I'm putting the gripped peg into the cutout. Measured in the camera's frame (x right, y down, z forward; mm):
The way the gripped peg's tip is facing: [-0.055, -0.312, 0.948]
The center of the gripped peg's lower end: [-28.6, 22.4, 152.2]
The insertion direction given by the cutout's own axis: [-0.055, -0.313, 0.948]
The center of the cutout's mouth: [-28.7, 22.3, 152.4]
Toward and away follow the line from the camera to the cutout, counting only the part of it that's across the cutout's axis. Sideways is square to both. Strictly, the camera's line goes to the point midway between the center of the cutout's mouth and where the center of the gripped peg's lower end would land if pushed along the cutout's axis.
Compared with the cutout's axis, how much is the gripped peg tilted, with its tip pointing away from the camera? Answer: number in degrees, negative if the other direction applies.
0
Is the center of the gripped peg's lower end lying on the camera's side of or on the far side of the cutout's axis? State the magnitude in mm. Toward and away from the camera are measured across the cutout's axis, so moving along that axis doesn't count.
0.0 mm
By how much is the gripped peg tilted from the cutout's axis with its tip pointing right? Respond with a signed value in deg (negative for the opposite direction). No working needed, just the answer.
0
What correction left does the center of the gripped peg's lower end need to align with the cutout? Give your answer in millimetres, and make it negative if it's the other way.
0.0
